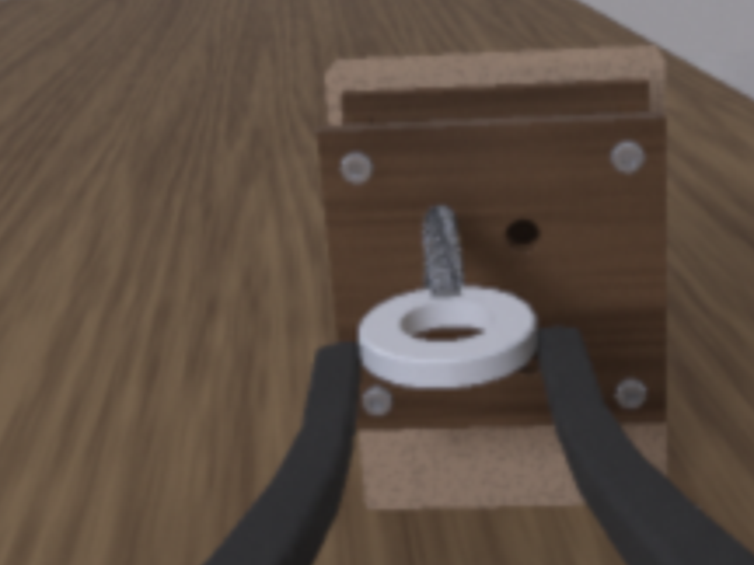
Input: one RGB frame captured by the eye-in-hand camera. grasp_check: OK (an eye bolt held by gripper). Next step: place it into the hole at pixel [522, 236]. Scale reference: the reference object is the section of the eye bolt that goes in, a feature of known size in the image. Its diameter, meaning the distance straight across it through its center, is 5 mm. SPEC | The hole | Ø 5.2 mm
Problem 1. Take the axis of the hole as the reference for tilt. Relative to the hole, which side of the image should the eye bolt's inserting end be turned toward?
Right
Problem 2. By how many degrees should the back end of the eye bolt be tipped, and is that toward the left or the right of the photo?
5°, toward the left.
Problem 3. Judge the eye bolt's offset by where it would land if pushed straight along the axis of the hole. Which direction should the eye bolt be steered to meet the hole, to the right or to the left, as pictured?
It should be steered to the right.
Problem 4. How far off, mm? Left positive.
12.0 mm
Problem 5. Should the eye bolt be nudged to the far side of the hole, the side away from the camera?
Yes
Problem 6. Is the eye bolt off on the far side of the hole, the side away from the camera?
No
